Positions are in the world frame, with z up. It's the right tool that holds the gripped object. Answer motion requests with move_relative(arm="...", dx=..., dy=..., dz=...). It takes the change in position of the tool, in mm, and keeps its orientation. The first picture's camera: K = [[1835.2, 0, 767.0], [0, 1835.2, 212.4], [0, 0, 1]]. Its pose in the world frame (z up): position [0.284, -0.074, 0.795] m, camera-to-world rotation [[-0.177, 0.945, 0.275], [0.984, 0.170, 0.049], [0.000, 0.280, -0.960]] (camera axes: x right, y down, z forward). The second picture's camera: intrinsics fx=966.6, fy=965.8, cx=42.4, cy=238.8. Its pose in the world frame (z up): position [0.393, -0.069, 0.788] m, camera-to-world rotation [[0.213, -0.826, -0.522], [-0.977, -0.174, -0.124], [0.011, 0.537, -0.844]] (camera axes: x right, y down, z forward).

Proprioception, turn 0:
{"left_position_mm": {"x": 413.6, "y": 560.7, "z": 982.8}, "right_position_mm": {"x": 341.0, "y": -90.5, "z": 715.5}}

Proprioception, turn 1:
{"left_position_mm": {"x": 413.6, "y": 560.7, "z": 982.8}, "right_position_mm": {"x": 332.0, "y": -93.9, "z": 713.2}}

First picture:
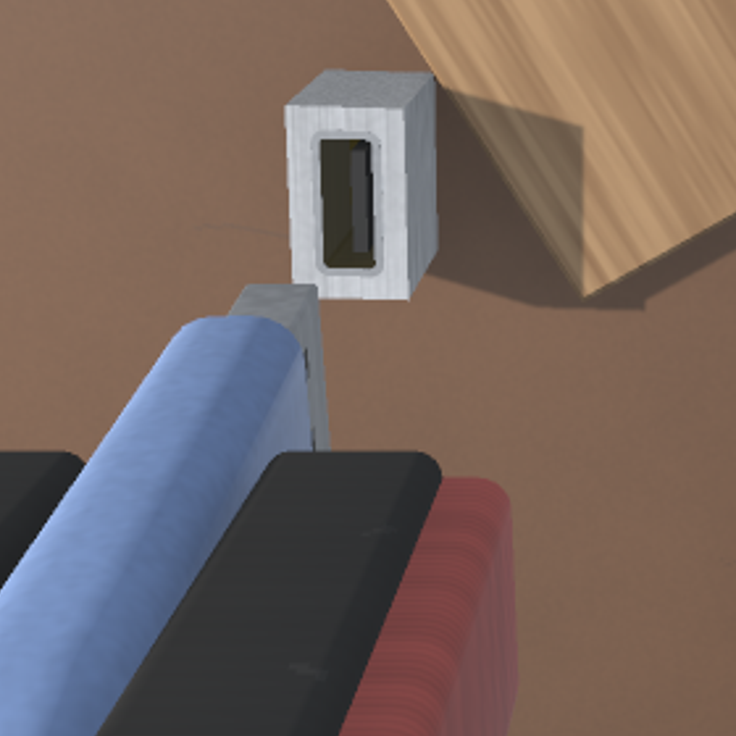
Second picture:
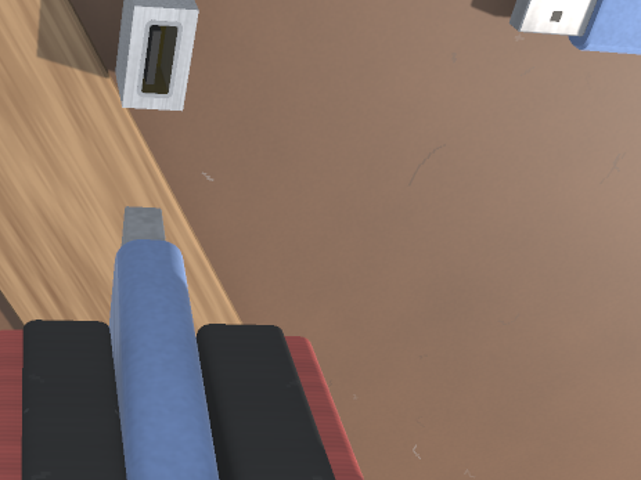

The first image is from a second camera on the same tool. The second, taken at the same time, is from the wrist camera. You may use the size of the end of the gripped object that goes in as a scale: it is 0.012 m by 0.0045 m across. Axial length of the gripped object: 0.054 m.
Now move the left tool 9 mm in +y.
move_relative(arm="left", dx=0.0, dy=9.0, dz=0.0)

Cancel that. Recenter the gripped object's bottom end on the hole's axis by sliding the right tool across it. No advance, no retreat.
move_relative(arm="right", dx=5.4, dy=-7.3, dz=0.0)
